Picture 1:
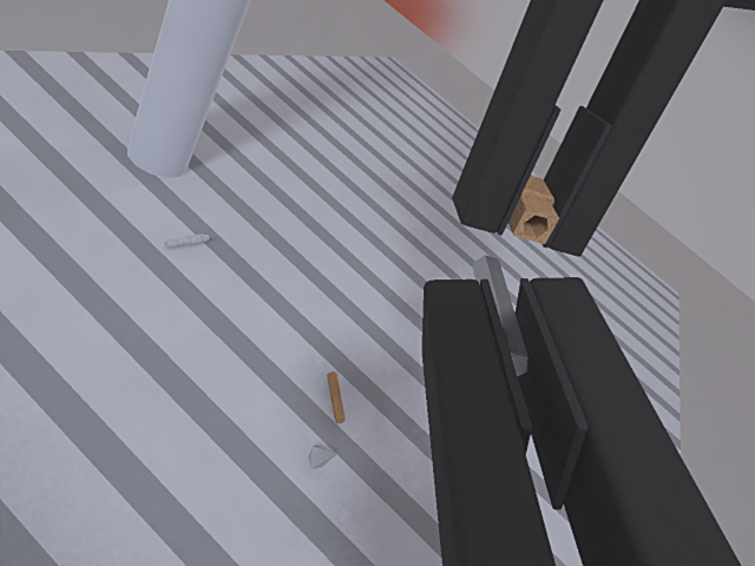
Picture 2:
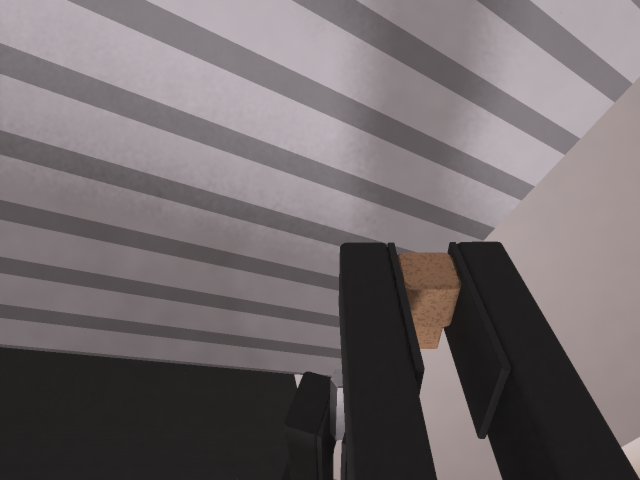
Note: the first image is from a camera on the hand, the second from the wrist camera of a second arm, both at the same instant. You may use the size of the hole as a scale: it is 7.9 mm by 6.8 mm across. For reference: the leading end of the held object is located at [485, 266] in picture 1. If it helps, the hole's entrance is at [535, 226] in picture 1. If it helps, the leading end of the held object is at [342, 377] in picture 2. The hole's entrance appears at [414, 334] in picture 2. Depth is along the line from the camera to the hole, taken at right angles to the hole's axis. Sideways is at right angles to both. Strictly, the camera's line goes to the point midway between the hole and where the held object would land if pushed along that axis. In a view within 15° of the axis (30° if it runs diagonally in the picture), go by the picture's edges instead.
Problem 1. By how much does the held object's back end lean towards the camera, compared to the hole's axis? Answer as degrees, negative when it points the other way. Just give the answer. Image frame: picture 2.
-1

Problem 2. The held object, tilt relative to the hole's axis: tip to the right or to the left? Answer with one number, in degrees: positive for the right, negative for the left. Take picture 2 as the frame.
0

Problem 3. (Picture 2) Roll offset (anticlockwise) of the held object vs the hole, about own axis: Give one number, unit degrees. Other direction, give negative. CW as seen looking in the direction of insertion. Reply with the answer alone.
-3

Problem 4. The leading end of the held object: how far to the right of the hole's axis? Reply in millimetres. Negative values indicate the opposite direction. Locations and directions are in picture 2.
-19

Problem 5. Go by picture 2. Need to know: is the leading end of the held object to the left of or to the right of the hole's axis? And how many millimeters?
Left, 19 mm
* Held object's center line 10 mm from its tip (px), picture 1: [492, 290]
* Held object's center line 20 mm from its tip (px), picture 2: [340, 410]
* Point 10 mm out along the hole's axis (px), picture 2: [410, 357]
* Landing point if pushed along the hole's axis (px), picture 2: [344, 325]
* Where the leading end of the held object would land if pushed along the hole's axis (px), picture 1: [472, 219]

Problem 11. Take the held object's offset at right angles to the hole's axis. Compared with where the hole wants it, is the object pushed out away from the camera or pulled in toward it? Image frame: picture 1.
Pulled in

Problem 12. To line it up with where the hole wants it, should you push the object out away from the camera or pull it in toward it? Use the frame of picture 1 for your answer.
Push out
